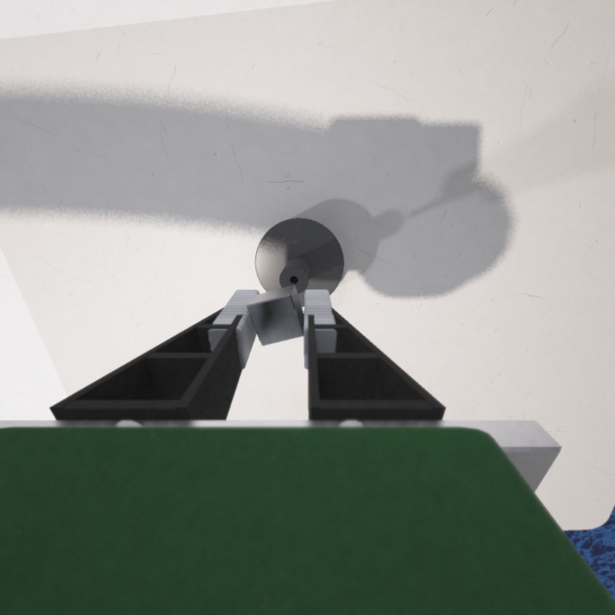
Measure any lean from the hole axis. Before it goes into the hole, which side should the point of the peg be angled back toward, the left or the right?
It should be angled back toward the left.
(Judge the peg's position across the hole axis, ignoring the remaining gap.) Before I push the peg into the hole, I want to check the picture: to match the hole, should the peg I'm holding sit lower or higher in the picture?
higher
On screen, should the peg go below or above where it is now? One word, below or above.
above
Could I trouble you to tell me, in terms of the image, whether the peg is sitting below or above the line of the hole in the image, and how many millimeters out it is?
Below, 1.5 mm
